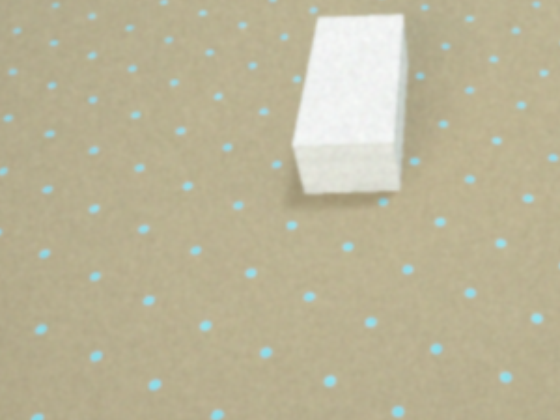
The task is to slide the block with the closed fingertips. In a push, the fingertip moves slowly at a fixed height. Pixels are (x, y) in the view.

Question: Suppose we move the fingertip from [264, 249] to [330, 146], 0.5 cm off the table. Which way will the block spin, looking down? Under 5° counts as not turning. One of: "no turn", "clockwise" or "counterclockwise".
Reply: no turn

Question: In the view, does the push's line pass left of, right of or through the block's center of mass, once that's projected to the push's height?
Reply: Through it

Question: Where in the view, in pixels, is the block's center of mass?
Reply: [356, 99]

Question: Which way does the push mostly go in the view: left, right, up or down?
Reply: up
